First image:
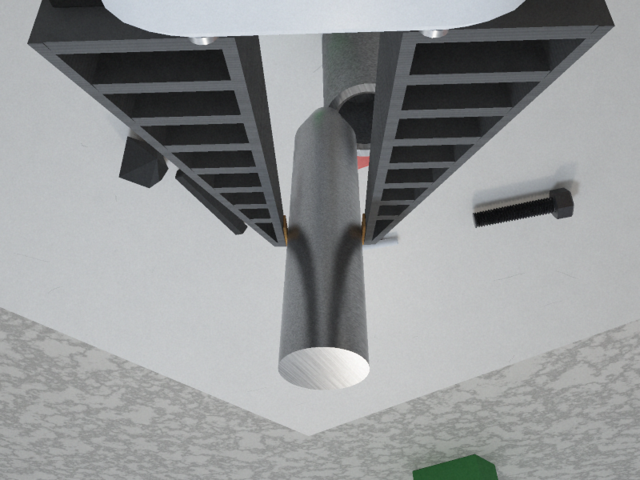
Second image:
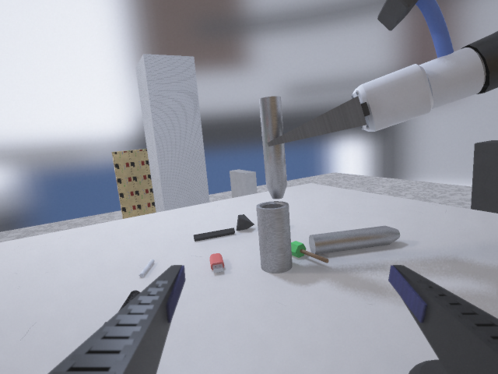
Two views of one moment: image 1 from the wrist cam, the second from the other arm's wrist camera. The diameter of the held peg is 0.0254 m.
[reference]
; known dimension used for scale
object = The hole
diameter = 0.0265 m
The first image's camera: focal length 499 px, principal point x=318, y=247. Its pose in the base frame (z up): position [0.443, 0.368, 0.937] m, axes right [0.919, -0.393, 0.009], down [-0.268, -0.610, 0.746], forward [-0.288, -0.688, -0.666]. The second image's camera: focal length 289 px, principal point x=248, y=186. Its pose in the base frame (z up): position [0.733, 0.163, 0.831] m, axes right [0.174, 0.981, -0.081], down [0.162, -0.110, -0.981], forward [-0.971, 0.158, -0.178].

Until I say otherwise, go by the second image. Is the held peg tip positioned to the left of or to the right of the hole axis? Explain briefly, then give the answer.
Tip at x=277, y=198, hole at x=272, y=205
Gap along the axis ≈ 4.0 mm
Pushed straight in, it lands at x=277, y=201
Its miss has a component of 5.7 px to the right
Scale that way ≈ 0.84 px/mm
Offset = 5.7 / 0.84 = 6.8 mm
So: right
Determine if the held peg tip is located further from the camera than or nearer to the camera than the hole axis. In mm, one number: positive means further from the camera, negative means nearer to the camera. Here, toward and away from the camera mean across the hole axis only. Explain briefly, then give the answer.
The second image: tip at x=277, y=198, hole at x=272, y=205
The first image: tip at x=325, y=119, hole at x=366, y=122
Let g be the gap along the axis, d the offset away from the second image's camera, and s the offset to the right in the second image
s ≈ 6.8 mm
In the second image it looks 8.2 mm out along the axis: 0.97 g + 0.24 d = 8.2
In the first image it looks -17.4 mm across the axis (right is positive): -1.0 d + 0.02 s = -17.4
Solving: g = 4.1 mm, d = 17.5 mm
So: 17.5
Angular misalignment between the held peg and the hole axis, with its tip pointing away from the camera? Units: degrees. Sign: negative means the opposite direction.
-1
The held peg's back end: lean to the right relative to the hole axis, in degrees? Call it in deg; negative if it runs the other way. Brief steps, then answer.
Tip at x=277, y=198
50 mm back along its center line: x=274, y=157
If it were straight, that would be at x=275, y=157
The difference has a component of 0.5 px to the left
At about 0.84 px/mm, that's 0.5 / 0.84 = 0.6 mm
Its back end leans asin(0.6 / 50) = 1° that way, so its tip points to the right
So: -1
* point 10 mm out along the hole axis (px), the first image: x=368, y=135
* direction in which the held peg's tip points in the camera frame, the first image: [0.01, -0.76, 0.65]
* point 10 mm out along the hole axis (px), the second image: x=271, y=196
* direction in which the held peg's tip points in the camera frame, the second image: [0.09, 0.98, 0.15]
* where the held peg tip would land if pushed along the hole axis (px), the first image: x=325, y=114
